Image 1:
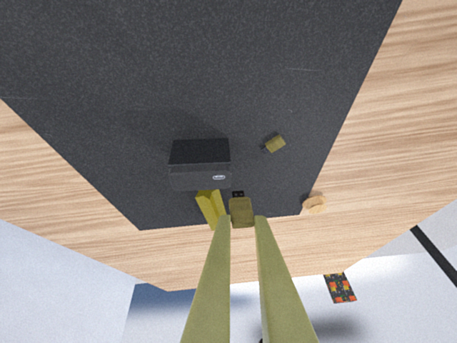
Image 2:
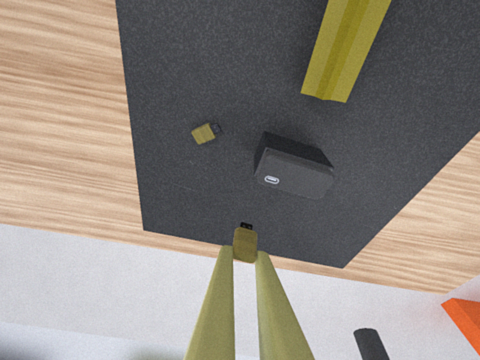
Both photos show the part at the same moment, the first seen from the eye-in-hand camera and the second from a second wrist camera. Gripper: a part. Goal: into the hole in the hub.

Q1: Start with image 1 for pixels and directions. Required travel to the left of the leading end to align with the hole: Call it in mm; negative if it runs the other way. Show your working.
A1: Leading end at [237, 191], hole at [218, 177]
Gap along the axis ≈ 30.5 mm
Pushed straight in, it lands at [233, 160]
Its miss has a component of 16.1 px to the right
Scale that way ≈ 1.2 px/mm
Offset = 16.1 / 1.2 = 13.4 mm
Answer: 13.4
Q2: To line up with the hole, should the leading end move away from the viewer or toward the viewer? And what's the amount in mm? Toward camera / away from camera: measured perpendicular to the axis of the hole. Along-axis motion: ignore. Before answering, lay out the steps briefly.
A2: Image 1: leading end at [237, 191], hole at [218, 177]
Image 2: leading end at [246, 224], hole at [271, 179]
Let g be the gap along the axis, d the offset away from image 1's camera, and s the offset to the right in image 1
s ≈ 13.4 mm
In image 1 it looks 10.2 mm out along the axis: 0.76 g + 0.65 d - 0.04 s = 10.2
In image 2 it looks 26.3 mm out along the axis: 0.56 g - 0.74 d - 0.36 s = 26.3
Solving: g = 30.4 mm, d = -19.0 mm
Answer: away, 19.0 mm
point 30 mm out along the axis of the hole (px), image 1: [220, 207]
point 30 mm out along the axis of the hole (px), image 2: [275, 207]
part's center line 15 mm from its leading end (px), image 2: [245, 243]
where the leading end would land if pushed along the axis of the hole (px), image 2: [247, 195]
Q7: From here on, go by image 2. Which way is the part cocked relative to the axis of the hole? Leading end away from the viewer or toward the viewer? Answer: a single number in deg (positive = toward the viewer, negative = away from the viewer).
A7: -1
